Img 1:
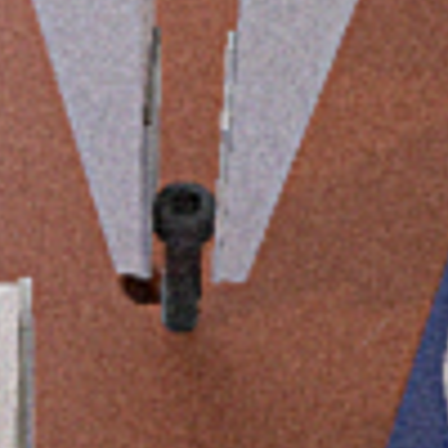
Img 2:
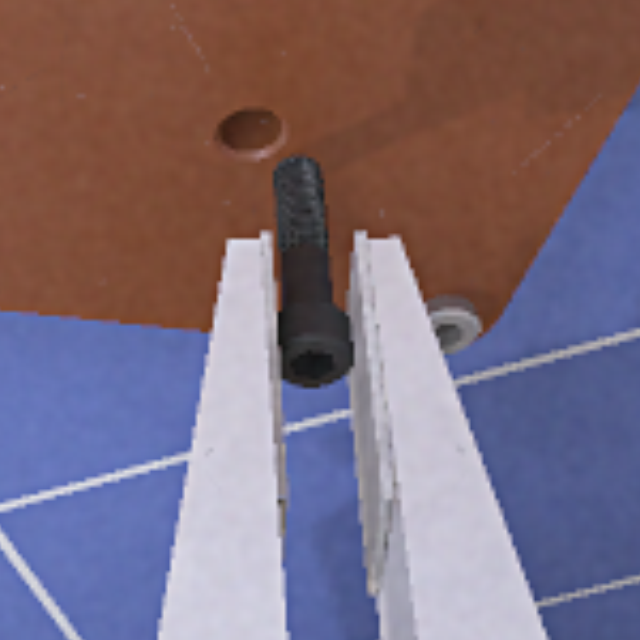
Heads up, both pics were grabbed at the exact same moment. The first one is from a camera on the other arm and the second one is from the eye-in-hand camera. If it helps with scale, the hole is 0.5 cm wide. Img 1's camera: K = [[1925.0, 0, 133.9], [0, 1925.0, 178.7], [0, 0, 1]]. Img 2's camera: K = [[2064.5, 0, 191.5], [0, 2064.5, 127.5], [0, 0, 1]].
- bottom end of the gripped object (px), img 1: (180, 319)
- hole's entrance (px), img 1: (146, 283)
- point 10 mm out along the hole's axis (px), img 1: (155, 226)
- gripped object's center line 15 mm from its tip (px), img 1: (184, 231)
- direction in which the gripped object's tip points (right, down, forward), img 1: [-0.01, 0.63, 0.78]
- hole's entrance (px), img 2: (251, 134)
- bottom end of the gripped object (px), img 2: (297, 171)
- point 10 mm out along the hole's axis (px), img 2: (267, 229)
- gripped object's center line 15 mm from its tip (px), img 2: (309, 317)
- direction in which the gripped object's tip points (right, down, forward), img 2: [-0.02, -0.71, 0.70]
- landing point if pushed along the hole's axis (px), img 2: (297, 168)
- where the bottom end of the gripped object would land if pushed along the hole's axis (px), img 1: (180, 320)
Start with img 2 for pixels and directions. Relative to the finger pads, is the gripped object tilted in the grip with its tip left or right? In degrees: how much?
0°
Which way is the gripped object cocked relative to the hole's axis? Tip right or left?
right
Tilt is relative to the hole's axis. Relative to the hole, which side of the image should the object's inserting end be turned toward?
Left
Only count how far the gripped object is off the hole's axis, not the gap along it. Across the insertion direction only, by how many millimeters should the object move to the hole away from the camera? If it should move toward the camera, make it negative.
-4.8 mm
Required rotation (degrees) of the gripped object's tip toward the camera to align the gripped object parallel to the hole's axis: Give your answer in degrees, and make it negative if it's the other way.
1
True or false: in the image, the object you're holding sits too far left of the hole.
False
